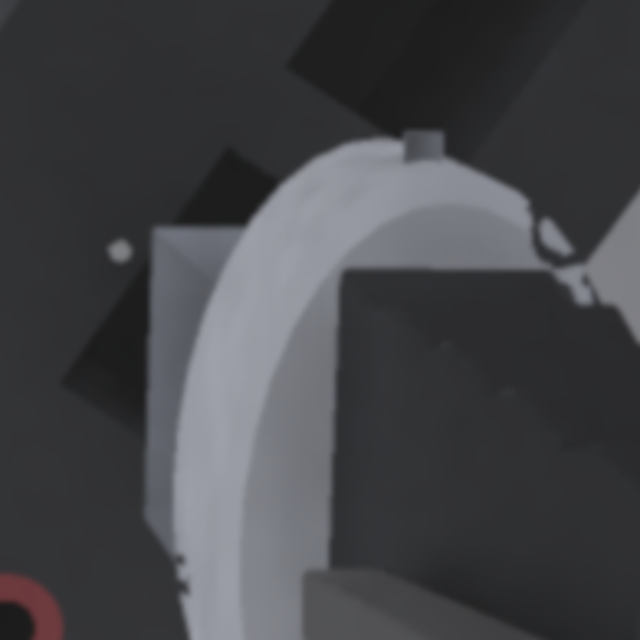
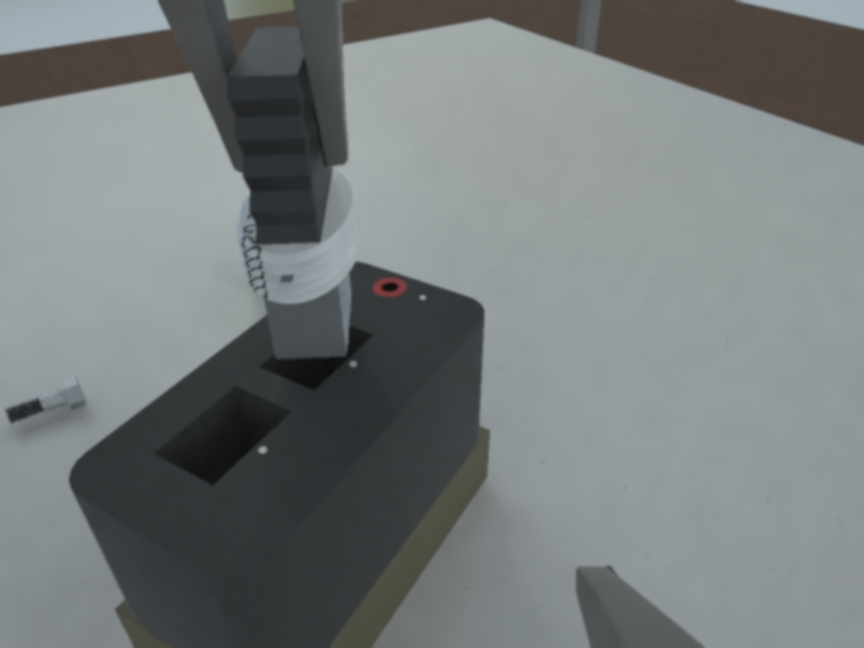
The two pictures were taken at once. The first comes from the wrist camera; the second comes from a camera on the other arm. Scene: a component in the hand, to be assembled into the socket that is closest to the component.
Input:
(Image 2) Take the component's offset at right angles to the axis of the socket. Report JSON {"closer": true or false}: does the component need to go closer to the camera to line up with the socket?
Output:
{"closer": true}
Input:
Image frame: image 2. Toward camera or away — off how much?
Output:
3.1 mm away from the camera.
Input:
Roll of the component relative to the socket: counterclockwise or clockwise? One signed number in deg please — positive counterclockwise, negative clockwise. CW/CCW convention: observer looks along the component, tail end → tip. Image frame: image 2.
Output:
33
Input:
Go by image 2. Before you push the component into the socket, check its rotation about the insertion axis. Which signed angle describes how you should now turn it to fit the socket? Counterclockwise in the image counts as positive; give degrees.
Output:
-33°
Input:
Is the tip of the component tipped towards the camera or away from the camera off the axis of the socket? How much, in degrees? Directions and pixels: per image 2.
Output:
0°
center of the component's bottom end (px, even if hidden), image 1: [248, 370]
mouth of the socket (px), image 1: [227, 321]
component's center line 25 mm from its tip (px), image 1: [348, 467]
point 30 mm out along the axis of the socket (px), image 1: [339, 424]
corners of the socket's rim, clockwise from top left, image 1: [228, 145], [399, 258], [227, 494], [58, 383]
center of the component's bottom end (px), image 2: [316, 328]
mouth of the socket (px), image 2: [317, 350]
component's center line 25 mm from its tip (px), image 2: [305, 256]
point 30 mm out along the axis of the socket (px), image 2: [306, 266]
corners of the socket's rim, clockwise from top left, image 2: [258, 366], [321, 314], [374, 334], [314, 390]
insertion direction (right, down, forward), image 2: [0.01, 0.80, 0.60]
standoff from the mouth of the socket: 6.0 mm
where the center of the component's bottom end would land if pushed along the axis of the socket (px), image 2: [318, 343]
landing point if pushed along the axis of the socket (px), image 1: [228, 351]
